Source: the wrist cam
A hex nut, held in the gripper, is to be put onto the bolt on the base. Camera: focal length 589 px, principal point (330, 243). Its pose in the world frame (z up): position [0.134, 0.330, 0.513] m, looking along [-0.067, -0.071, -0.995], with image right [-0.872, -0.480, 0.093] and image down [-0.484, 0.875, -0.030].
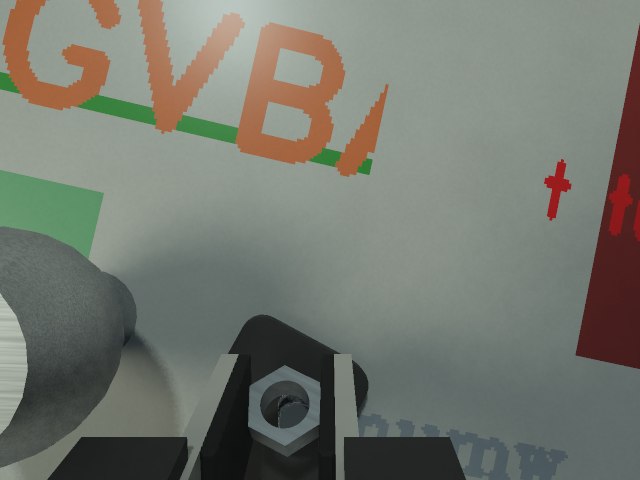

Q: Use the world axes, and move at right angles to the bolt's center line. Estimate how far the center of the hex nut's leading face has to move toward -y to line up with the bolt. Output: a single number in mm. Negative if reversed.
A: -1
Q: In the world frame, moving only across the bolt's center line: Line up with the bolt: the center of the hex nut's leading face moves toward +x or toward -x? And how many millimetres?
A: -x, 3 mm
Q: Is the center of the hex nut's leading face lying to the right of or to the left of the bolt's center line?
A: Left
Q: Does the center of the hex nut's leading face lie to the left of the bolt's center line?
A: Yes
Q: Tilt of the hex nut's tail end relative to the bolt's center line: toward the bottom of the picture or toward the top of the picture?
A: Up
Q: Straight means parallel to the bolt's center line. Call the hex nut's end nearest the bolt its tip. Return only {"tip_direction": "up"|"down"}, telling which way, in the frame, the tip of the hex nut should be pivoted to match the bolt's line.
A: {"tip_direction": "up"}
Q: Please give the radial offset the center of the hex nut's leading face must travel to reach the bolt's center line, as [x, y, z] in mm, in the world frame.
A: [-3.2, 1.2, 0.0]
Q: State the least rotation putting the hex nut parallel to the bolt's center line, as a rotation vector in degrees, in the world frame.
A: [-28, -21, 0]
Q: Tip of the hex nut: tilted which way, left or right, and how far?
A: 4° to the right
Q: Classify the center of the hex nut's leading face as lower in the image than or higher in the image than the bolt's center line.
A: Higher
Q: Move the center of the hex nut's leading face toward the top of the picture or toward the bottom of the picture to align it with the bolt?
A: Down
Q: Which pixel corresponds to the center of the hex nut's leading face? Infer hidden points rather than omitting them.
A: (287, 417)
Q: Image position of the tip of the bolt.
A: (297, 422)
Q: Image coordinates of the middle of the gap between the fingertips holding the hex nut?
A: (287, 398)
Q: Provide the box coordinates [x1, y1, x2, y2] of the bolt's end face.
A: [278, 403, 317, 442]
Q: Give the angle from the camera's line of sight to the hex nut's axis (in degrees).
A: 20 degrees
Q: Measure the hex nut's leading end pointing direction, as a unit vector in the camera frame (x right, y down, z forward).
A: [0.00, 0.58, 0.81]
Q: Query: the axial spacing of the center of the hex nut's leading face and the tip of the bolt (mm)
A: 5 mm
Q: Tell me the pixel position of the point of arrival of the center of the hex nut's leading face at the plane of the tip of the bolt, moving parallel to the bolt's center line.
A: (286, 410)
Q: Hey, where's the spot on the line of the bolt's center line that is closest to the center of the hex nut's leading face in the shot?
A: (298, 430)
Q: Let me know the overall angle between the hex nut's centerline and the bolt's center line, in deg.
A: 34 degrees
